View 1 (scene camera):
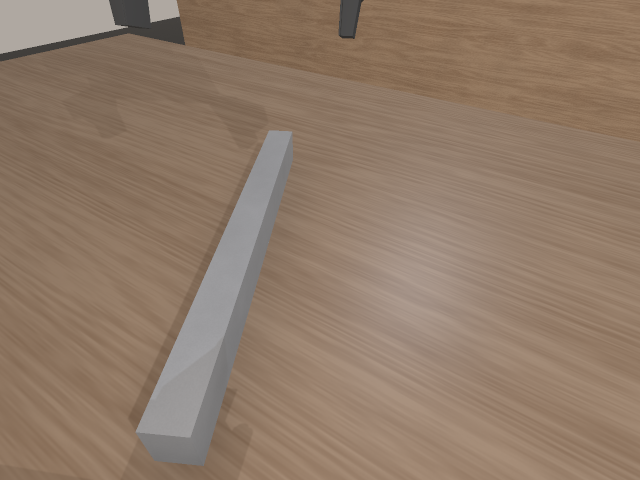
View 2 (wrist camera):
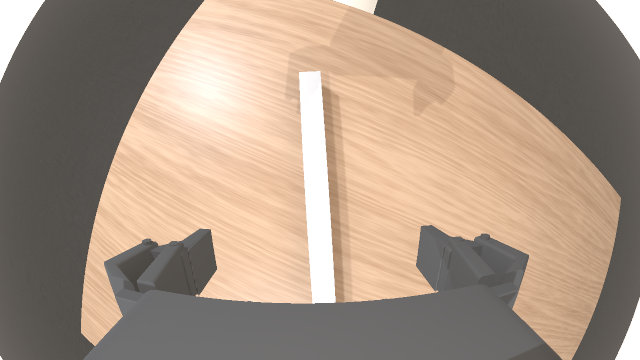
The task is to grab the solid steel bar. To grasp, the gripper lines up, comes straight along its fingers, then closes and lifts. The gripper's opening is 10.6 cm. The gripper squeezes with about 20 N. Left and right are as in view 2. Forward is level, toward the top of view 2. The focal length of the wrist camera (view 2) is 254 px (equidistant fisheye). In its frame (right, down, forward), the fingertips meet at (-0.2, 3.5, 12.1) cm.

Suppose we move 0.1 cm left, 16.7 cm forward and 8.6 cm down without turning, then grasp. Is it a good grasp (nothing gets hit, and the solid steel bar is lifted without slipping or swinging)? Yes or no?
No

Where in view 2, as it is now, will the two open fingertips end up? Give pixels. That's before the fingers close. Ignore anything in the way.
(261, 54) and (370, 53)
